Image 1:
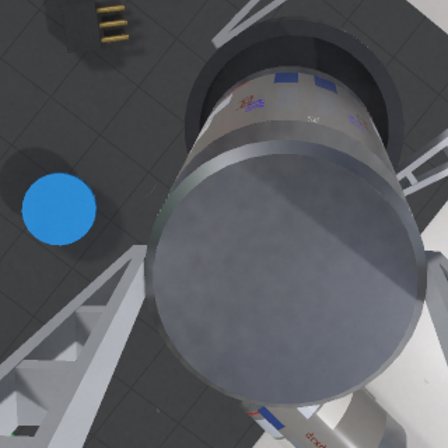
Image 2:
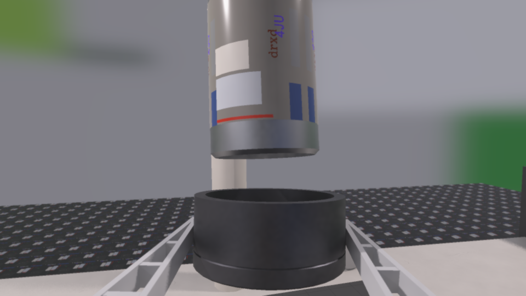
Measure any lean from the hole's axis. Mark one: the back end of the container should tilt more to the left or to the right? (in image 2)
right
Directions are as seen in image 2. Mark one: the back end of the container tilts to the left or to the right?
left
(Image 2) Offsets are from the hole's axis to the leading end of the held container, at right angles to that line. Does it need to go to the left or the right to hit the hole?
right
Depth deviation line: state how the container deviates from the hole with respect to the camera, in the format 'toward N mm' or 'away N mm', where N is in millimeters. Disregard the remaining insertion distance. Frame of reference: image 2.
away 2.9 mm
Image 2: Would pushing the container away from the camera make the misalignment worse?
Yes
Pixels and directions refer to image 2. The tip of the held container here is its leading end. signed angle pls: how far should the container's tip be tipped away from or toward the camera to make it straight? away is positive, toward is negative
+1.7°
